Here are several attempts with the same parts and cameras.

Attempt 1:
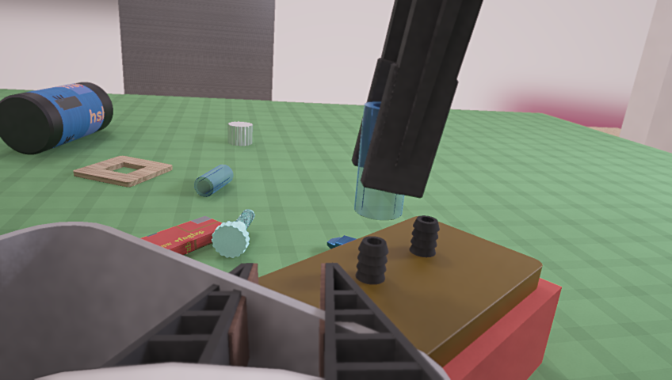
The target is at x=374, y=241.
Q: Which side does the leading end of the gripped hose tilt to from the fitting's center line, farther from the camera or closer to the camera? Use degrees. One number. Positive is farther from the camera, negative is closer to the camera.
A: 0.0
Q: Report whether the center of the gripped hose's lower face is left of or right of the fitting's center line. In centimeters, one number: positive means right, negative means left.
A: 0.00
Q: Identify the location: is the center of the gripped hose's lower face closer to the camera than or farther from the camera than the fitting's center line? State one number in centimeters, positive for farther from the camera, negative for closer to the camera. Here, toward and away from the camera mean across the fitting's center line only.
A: 0.00
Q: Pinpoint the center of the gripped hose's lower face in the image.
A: x=377, y=211

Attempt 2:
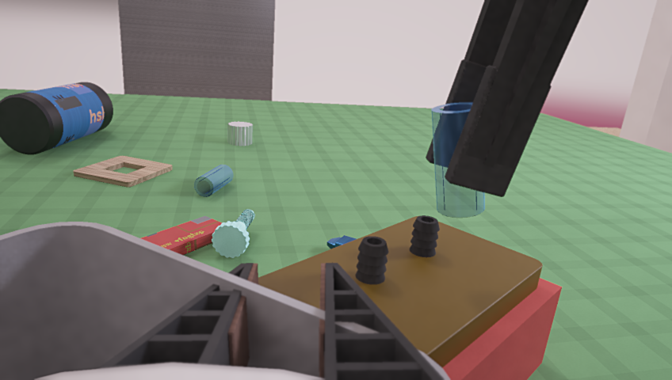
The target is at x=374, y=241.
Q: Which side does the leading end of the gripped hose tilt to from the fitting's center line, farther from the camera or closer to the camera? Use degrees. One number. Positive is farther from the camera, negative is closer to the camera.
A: 3.0
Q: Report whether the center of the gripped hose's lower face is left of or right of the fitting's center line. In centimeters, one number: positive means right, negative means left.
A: 2.55
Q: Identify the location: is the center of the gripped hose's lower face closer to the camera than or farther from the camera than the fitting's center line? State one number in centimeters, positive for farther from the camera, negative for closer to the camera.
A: 1.00
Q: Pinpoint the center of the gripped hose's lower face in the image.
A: x=460, y=208

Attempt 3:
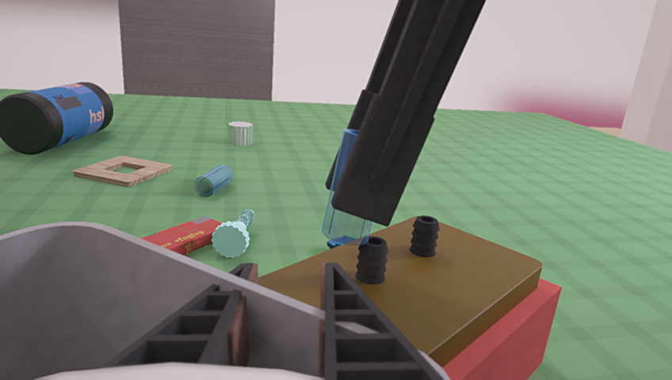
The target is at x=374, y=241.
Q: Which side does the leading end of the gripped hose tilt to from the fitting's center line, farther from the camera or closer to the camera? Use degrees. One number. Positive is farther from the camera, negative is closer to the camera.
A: -5.7
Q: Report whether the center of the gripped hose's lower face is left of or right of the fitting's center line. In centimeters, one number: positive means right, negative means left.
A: -0.97
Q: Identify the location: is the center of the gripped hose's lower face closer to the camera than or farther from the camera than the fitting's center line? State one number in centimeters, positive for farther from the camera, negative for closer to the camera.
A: -0.13
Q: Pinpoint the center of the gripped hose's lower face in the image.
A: x=344, y=236
